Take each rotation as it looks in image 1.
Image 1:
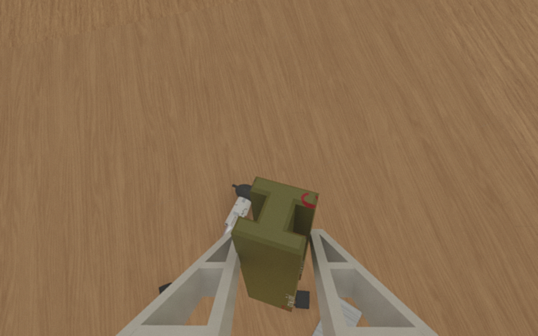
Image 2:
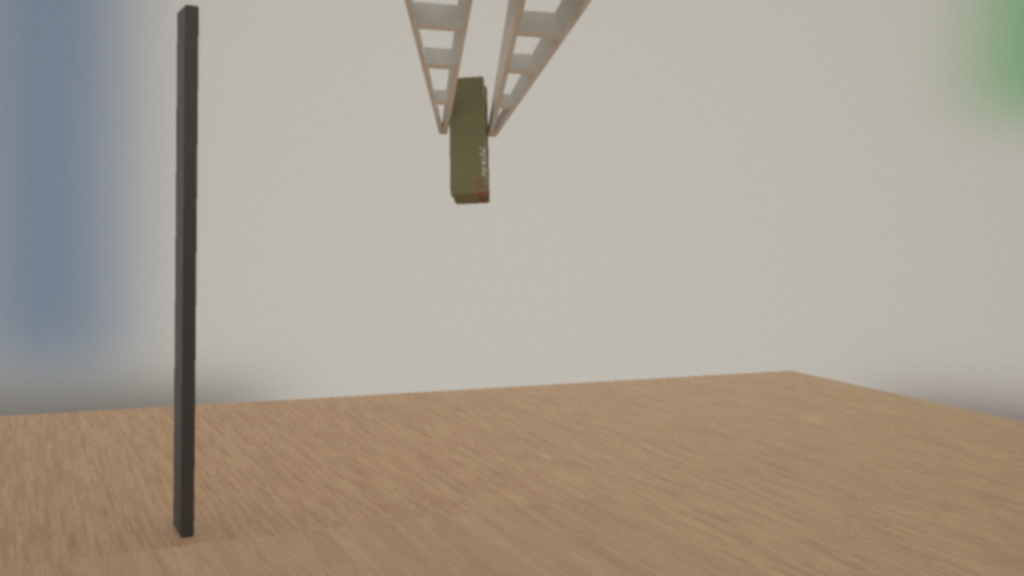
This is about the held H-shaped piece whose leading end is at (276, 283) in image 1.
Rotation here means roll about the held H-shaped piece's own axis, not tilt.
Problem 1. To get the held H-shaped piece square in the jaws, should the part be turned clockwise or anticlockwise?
Anticlockwise
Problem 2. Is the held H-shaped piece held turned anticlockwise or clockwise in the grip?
Clockwise
